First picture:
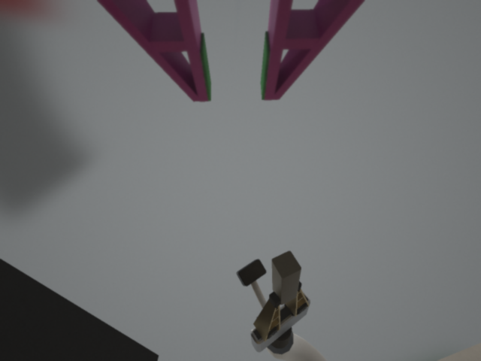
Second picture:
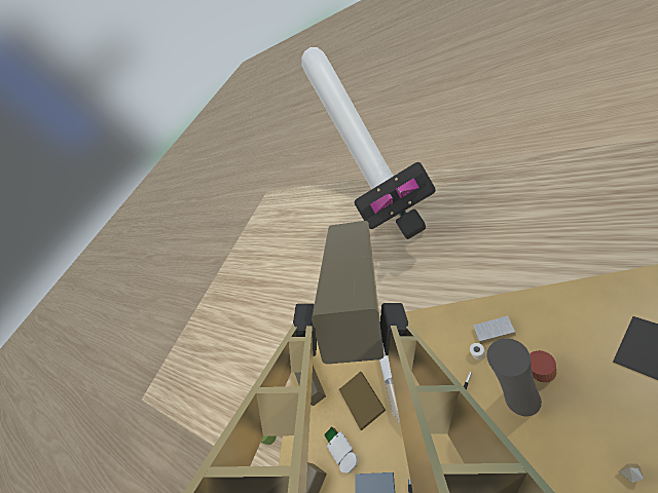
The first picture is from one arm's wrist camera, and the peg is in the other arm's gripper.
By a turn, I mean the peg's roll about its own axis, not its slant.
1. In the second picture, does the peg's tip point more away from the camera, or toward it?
Away
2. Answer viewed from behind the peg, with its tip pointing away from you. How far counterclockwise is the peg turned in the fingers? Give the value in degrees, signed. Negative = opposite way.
+10
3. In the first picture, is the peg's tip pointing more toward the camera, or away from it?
Toward
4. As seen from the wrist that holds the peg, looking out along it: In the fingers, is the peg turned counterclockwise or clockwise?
Counterclockwise
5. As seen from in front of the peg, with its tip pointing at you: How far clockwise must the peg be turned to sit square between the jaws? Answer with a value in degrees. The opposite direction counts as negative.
-10
